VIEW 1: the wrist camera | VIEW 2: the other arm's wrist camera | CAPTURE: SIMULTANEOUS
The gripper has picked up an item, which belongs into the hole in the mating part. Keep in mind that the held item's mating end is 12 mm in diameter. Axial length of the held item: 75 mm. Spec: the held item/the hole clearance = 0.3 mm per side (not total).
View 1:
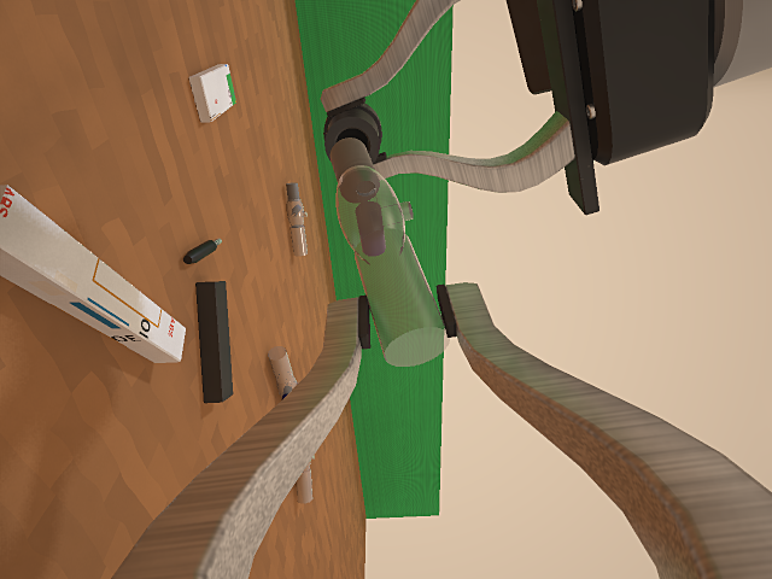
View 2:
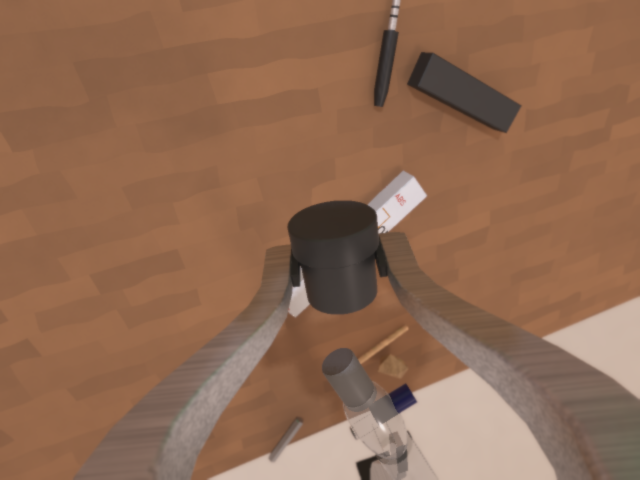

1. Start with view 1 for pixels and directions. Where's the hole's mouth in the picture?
[352, 145]

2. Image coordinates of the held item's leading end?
[348, 153]

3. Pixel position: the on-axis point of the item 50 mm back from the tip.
[387, 265]

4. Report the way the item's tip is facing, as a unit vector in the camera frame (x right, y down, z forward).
[-0.25, -0.75, 0.61]

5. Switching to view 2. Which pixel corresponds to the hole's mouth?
[341, 291]

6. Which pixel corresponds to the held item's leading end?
[337, 361]

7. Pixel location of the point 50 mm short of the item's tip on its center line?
[398, 453]

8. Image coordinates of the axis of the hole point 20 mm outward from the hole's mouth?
[349, 341]

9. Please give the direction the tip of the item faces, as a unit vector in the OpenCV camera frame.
[-0.48, -0.80, -0.35]

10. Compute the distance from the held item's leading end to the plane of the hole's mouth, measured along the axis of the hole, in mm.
27 mm

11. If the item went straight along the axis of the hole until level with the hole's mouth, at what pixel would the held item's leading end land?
[325, 295]

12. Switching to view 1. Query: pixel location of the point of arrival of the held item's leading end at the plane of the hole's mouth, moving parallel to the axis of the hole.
[349, 132]

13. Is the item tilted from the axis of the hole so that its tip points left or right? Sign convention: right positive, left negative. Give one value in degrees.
-12.0

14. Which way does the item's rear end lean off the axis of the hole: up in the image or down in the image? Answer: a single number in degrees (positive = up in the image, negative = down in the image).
-17.1

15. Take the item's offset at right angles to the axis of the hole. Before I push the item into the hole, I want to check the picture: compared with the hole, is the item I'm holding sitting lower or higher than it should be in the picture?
higher

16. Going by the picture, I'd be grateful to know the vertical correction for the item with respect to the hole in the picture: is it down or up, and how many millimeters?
Down, 5 mm
